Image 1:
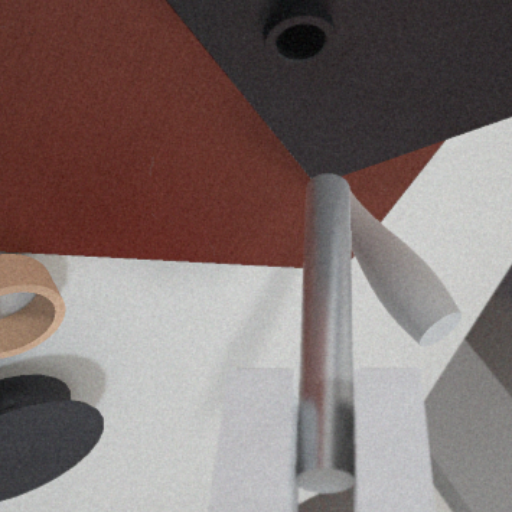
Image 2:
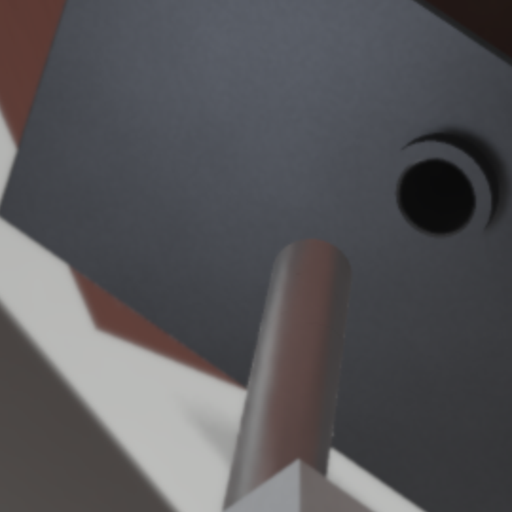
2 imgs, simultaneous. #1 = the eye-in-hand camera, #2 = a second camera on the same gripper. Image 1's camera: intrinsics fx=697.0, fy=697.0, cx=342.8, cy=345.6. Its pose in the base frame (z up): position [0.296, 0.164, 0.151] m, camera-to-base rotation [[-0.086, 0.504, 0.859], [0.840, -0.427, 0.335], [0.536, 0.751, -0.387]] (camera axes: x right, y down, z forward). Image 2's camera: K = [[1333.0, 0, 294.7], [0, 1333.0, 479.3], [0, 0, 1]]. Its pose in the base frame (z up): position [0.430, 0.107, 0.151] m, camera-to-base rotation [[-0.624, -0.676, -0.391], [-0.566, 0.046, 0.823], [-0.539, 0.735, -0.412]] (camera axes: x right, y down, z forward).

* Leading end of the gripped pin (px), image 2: (312, 274)
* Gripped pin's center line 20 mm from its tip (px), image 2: (292, 392)
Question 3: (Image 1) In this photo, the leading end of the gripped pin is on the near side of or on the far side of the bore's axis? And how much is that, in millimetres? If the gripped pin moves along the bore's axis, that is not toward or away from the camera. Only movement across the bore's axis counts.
4.0 mm to the far side
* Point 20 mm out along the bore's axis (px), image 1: (318, 133)
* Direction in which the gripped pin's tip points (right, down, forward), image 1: [-0.01, -0.82, 0.57]
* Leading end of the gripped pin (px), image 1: (327, 190)
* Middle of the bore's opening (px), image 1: (301, 43)
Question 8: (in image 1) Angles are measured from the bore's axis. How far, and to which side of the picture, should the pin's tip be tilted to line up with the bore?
8° to the left
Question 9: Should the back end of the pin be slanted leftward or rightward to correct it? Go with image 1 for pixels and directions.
It should be slanted rightward.
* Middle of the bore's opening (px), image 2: (435, 198)
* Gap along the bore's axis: 29.4 mm
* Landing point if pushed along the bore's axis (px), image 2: (413, 171)
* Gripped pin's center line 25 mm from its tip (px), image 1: (326, 298)
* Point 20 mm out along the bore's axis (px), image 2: (372, 266)
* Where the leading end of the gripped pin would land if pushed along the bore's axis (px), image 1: (302, 58)
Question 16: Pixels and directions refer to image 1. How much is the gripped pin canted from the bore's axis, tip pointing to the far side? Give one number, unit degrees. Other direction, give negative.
18
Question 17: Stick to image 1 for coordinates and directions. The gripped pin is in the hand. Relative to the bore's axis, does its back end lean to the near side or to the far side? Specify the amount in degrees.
18° to the near side
